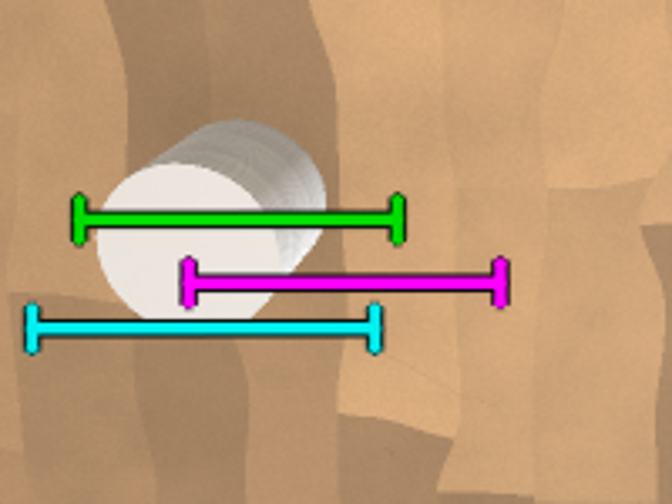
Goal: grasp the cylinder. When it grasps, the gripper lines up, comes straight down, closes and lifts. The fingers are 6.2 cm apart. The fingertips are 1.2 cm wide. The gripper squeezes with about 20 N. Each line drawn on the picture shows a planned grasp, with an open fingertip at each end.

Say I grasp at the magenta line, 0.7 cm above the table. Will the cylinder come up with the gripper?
No
